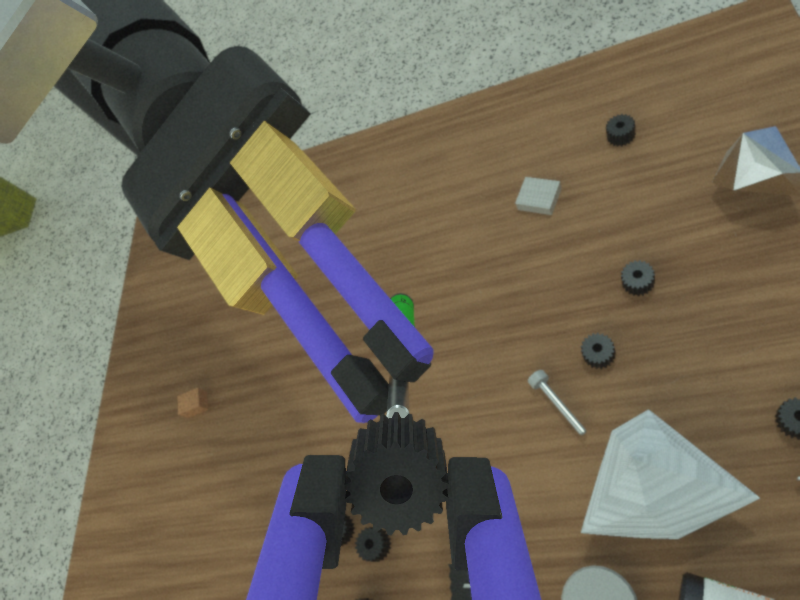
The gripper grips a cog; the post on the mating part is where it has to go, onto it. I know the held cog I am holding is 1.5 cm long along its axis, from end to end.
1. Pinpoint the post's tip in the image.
(398, 416)
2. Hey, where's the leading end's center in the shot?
(397, 455)
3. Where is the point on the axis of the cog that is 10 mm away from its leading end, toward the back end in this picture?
(396, 477)
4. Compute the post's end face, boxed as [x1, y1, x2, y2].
[388, 407, 407, 425]
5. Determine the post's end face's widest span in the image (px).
20
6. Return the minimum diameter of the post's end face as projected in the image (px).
18
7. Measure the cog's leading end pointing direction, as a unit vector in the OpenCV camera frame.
[0.00, -0.25, 0.97]
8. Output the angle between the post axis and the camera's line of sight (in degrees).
25.9
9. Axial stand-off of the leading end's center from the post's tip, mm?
27 mm
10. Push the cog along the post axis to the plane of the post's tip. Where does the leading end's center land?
(398, 409)
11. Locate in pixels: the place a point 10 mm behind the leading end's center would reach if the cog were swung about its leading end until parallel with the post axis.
(396, 477)
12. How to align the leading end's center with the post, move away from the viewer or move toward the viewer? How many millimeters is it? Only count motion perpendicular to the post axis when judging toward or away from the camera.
2 mm away
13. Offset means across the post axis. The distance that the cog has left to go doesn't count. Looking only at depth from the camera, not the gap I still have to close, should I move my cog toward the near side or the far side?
Toward the far side.
